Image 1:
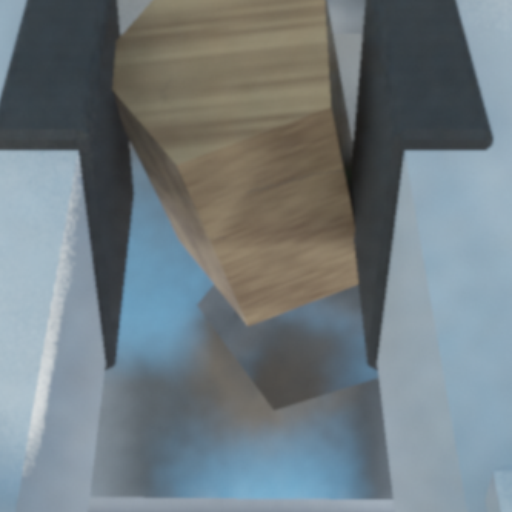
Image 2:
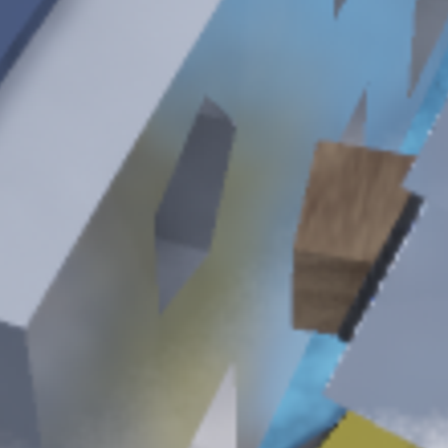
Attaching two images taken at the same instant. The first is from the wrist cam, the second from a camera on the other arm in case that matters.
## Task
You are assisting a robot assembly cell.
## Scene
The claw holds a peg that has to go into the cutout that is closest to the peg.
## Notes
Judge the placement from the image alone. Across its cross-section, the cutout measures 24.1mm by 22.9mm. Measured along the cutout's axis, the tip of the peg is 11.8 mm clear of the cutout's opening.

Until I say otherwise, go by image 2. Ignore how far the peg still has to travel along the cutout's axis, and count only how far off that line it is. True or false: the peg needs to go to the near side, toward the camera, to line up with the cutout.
True
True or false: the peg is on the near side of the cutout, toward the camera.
False
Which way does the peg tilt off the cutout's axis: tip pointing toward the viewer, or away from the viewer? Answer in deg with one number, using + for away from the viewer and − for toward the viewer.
-5
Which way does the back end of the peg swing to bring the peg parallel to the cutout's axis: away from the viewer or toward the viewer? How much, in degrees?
Toward, 5°
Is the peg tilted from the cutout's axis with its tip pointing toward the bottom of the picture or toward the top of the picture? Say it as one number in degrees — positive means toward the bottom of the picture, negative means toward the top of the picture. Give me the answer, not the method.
6
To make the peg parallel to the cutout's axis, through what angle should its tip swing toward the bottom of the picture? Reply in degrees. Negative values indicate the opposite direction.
-6
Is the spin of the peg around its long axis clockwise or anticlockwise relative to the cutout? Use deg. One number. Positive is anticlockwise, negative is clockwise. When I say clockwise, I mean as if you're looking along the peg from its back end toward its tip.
1
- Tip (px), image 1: [279, 232]
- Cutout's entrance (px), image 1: [308, 305]
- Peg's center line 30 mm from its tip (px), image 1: [225, 66]
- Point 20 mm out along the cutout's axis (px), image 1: [311, 221]
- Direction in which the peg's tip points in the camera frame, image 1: [0.18, 0.56, 0.81]
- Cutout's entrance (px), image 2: [193, 201]
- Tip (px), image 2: [309, 228]
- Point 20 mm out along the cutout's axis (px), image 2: [373, 250]
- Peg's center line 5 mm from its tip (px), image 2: [355, 236]
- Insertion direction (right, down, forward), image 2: [-0.94, -0.29, 0.20]
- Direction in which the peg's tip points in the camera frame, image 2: [-0.98, -0.18, 0.13]
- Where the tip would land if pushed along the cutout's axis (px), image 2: [205, 200]
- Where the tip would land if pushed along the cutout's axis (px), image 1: [280, 280]
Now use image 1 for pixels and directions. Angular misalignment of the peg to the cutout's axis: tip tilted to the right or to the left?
Right
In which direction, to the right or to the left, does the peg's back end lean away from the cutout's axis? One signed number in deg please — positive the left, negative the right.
8
